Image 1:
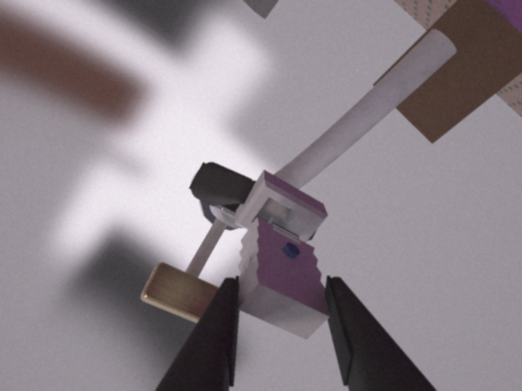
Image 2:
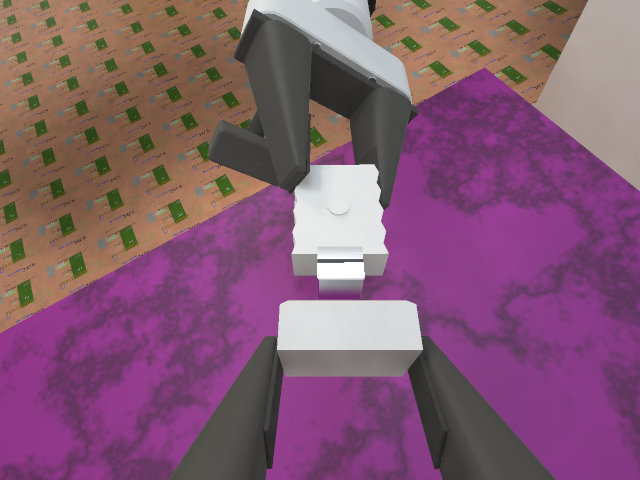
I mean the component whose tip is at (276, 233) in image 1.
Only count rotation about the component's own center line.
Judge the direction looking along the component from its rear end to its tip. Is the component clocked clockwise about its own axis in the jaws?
Yes

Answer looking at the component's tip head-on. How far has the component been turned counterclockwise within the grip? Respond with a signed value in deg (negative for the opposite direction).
32

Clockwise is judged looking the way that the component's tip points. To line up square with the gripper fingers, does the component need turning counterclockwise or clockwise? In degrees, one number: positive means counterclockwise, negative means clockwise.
32

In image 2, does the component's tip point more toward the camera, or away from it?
Toward

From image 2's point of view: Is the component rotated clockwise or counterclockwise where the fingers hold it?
Counterclockwise
